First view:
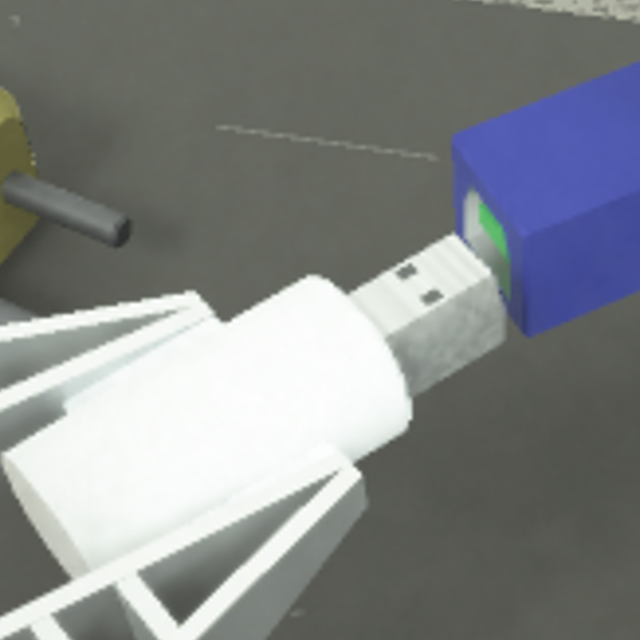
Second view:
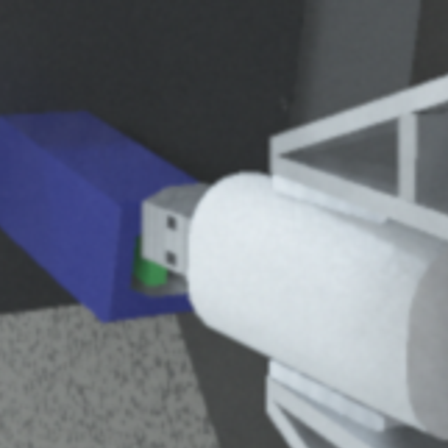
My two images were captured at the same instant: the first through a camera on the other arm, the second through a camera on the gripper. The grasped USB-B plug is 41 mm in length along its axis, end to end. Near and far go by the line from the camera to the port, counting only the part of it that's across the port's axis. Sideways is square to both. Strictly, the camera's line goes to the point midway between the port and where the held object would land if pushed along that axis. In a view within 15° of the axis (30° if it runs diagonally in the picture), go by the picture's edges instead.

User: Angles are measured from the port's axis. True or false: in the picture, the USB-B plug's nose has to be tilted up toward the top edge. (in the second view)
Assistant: True
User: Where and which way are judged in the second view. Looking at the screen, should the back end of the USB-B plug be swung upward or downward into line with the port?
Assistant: downward
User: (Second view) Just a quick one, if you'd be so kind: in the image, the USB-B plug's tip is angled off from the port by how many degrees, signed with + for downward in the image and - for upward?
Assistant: +8°
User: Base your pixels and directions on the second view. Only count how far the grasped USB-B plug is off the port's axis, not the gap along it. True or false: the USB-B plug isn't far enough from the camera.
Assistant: True
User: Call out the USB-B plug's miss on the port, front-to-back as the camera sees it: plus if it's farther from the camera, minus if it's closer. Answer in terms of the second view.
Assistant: -4.8 mm
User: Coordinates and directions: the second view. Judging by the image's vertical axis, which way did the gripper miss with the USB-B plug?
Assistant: Up
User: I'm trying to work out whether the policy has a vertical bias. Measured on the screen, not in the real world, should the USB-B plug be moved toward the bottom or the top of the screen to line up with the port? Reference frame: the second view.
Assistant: Bottom
